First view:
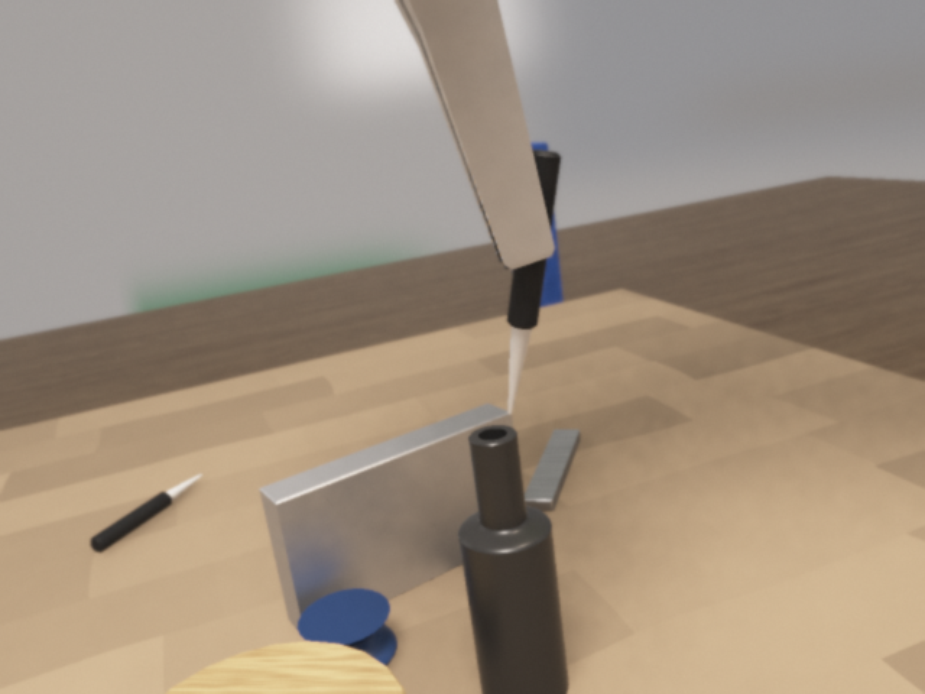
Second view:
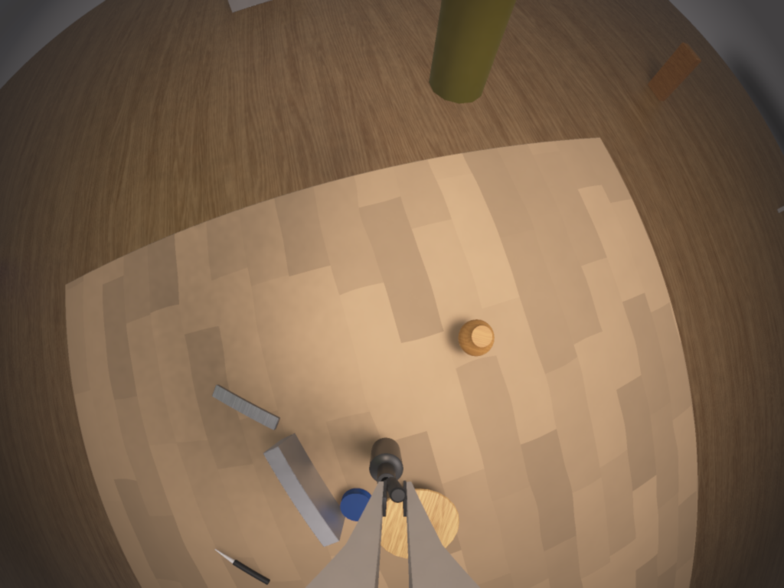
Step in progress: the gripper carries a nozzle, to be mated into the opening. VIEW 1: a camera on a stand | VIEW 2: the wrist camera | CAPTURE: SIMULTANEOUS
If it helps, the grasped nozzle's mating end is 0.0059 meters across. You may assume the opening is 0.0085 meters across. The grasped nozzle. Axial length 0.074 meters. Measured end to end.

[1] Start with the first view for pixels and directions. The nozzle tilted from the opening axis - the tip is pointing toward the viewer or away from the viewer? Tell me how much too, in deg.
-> 2° away
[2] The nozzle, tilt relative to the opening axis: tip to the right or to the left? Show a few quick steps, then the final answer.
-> Tip at (509, 413)
50 mm back along its center line: (533, 242)
If it were straight, that would be at (489, 241)
The difference has a component of 43.4 px to the right
At about 3.73 px/mm, that's 43.4 / 3.73 = 11.6 mm
Its tail end leans asin(11.6 / 50) = 13° that way, so its tip points to the left
Final answer: left
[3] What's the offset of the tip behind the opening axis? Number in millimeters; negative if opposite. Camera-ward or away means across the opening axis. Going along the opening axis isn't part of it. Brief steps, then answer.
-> The first view: tip at (509, 413), opening at (492, 434)
The second view: tip at (389, 478), opening at (386, 481)
Let g be the gap along the axis, d the offset away from the first view's camera, and s the offset to the right in the first view
s ≈ 5.7 mm
In the first view it looks 5.3 mm out along the axis: 0.92 g + 0.39 d - 0.01 s = 5.3
In the second view it looks 1.9 mm across the axis (right is positive): -0.99 d + 0.1 s = 1.9
Solving: g = 6.4 mm, d = -1.3 mm
Final answer: -1.3
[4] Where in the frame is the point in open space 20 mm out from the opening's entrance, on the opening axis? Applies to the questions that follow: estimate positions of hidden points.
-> (484, 369)
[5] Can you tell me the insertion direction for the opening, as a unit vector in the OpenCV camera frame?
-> [0.13, 0.95, 0.29]
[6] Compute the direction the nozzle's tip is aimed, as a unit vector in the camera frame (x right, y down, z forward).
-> [-0.11, 0.94, 0.32]
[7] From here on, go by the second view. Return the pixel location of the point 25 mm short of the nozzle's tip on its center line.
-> (391, 482)
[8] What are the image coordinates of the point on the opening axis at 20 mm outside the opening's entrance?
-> (386, 491)
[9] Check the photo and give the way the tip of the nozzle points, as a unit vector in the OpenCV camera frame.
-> [-0.08, 0.43, 0.90]
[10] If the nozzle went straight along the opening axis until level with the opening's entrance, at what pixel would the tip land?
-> (388, 475)
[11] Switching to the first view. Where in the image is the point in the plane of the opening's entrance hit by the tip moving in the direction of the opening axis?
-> (512, 433)
